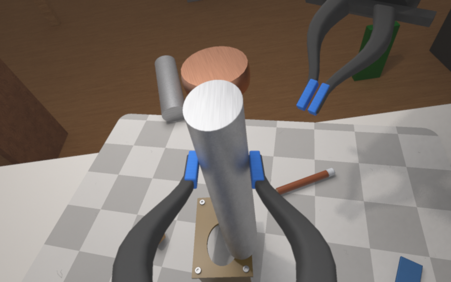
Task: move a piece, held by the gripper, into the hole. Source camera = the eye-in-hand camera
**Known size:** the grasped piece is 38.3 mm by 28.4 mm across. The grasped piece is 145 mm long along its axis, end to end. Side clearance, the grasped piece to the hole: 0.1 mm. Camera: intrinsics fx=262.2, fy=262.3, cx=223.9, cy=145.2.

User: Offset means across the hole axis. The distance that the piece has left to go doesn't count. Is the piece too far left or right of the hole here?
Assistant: right

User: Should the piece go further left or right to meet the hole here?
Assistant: left

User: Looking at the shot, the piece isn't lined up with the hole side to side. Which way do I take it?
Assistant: Left

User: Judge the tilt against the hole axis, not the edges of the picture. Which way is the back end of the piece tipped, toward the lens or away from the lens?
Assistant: Away from the lens

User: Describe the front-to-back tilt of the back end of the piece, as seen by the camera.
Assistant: Leaning away from the camera

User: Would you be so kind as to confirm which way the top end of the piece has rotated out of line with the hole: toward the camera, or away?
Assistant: Away
